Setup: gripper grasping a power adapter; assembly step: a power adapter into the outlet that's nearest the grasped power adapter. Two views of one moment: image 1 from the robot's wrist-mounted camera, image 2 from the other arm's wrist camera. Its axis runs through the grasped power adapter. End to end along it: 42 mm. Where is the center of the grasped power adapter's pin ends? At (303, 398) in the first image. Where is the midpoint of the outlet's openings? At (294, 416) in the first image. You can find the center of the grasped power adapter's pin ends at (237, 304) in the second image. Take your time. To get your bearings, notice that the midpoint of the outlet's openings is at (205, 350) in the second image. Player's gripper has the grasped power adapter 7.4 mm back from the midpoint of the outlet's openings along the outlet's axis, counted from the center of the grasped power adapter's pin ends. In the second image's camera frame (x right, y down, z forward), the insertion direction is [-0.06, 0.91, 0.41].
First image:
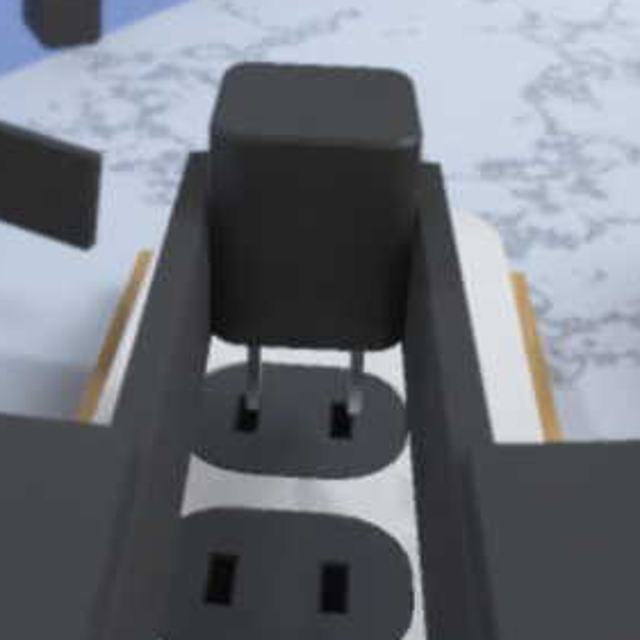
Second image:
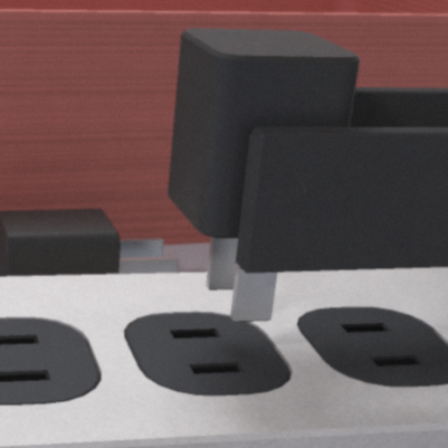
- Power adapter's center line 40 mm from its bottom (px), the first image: (316, 113)
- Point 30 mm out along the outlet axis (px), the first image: (301, 227)
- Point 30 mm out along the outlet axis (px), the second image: (223, 172)
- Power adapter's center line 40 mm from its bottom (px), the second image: (266, 54)
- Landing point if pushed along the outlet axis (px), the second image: (232, 345)
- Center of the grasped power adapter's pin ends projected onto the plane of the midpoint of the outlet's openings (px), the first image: (302, 441)
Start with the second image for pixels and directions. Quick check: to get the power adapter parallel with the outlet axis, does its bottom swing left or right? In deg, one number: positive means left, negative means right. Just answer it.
0
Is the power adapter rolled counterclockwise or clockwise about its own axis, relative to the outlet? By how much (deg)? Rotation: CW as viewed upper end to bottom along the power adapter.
Counterclockwise, 2 deg
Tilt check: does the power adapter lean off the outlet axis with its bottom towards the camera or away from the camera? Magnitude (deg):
0 deg
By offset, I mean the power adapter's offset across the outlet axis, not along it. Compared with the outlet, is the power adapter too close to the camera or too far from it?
Too far
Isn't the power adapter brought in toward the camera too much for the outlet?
No
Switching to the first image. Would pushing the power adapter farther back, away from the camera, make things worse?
No
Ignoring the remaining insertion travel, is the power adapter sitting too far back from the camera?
No.
